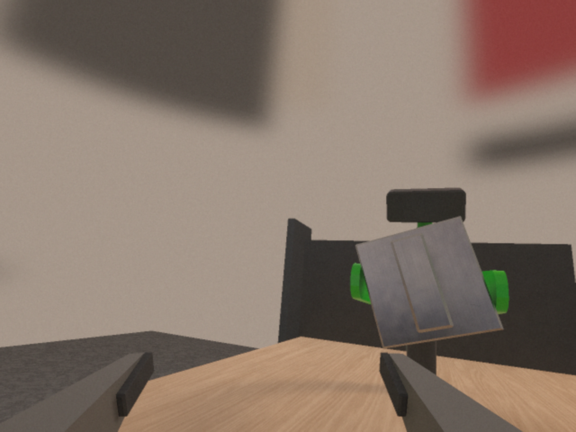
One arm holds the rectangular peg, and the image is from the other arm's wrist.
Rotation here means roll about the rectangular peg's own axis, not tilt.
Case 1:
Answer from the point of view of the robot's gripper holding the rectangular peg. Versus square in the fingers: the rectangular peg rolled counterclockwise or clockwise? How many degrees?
17.0 degrees clockwise
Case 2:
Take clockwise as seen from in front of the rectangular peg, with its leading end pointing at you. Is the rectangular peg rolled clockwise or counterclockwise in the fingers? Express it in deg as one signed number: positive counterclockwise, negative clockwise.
17.0
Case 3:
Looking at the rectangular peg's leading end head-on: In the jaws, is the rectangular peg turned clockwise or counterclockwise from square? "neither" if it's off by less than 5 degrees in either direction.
Counterclockwise
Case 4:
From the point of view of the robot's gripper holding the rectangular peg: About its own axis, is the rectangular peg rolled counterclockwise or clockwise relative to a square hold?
Clockwise
